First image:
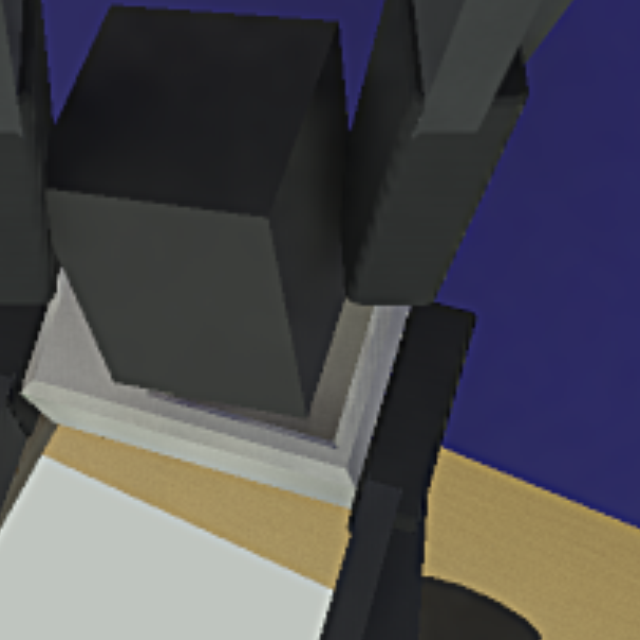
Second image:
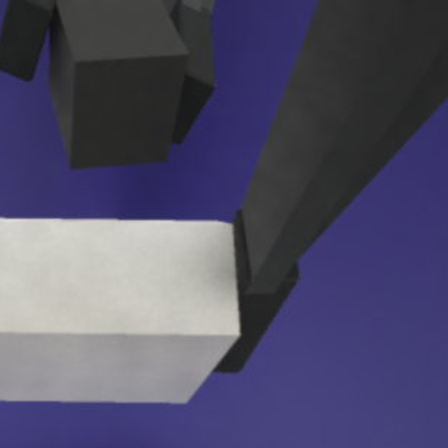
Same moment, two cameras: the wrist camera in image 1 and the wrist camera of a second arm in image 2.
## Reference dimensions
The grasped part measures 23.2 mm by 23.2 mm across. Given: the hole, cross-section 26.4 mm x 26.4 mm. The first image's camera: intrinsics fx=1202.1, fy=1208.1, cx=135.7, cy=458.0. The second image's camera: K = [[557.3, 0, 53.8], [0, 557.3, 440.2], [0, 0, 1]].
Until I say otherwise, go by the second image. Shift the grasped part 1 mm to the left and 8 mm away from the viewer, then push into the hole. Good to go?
Not yet. Swing the grasped part's back end 11° to the right and 15° toward the viewer, pivoting on its leading end. Then make that move, and slide it straight in.

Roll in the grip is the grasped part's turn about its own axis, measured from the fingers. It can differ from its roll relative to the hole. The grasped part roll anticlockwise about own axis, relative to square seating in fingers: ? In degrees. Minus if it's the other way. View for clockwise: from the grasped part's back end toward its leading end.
-19
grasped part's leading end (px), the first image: (237, 316)
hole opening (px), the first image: (269, 327)
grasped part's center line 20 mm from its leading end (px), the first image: (209, 204)
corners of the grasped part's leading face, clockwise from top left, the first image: (176, 225), (360, 250), (307, 419), (113, 382)
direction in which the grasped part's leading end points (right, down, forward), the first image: [0.22, 0.47, 0.85]
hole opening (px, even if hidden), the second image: (122, 266)
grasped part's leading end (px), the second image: (125, 116)
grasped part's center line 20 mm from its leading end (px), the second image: (106, 67)
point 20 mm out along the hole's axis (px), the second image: (121, 186)
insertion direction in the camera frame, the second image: [-0.01, 0.97, -0.23]
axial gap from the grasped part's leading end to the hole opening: 31 mm
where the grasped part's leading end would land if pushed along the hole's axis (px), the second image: (127, 246)
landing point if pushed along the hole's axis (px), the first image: (254, 379)
